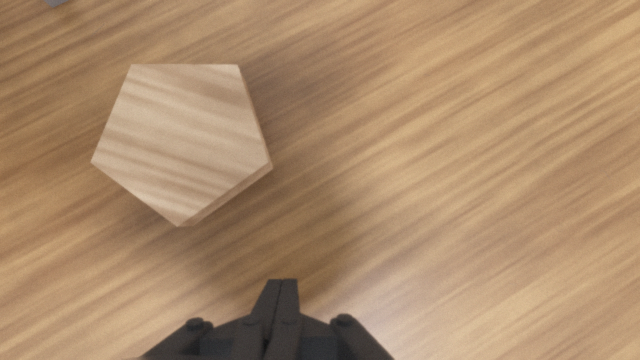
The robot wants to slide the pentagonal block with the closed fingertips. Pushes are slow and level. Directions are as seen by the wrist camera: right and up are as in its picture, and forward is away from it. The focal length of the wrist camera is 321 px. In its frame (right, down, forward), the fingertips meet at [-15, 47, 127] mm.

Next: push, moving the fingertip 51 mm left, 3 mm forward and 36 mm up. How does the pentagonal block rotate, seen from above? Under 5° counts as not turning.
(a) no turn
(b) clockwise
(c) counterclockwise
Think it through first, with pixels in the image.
The push goes from [282, 299] to [156, 207].
In the image, it goes mostly left.
The center of mass is at [189, 139].
The push's line passes below the center of mass.
Pushing left, below the center of mass, turns it clockwise.
Answer: b

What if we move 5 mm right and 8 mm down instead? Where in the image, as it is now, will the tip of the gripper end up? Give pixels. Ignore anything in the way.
[295, 318]

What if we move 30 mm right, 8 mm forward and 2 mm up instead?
[357, 288]
